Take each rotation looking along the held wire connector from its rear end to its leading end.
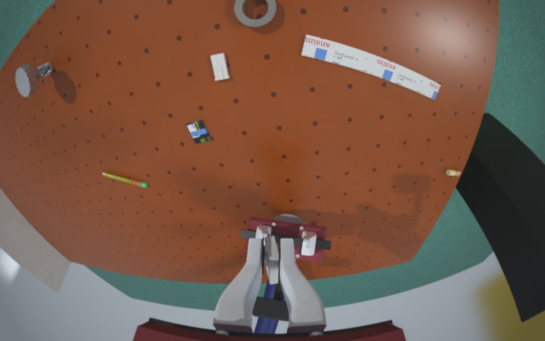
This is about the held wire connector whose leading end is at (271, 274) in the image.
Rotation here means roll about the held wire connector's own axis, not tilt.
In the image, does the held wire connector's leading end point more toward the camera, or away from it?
away
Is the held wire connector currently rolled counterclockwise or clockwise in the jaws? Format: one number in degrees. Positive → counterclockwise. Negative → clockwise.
11
